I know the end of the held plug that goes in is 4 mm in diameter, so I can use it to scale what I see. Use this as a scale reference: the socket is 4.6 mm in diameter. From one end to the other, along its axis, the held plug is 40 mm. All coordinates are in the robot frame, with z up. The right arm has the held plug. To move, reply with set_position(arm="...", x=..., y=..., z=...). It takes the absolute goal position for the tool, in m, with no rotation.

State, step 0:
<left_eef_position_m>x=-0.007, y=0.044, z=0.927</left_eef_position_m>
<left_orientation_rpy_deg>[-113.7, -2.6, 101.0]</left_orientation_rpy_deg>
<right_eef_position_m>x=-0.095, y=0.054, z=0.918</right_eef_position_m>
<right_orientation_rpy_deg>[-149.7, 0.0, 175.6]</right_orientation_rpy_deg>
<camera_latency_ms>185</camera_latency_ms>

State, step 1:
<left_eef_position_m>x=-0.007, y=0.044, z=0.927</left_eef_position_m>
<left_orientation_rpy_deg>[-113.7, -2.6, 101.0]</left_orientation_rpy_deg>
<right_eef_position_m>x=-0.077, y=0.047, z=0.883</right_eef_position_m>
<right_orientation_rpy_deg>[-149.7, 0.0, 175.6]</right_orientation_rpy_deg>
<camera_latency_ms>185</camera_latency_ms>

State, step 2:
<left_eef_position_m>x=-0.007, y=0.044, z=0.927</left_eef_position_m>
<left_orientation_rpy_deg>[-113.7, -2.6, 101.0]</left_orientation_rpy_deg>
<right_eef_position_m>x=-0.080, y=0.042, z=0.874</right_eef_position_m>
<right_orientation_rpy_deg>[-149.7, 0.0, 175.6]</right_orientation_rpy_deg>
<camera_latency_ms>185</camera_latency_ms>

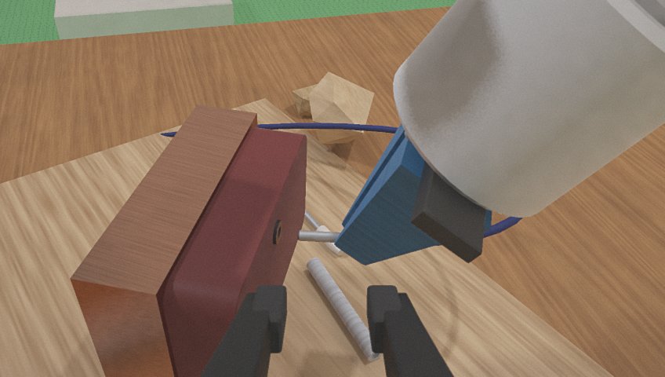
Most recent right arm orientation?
[-149.7, 0.0, 175.6]
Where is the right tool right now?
x=-0.080, y=0.042, z=0.874
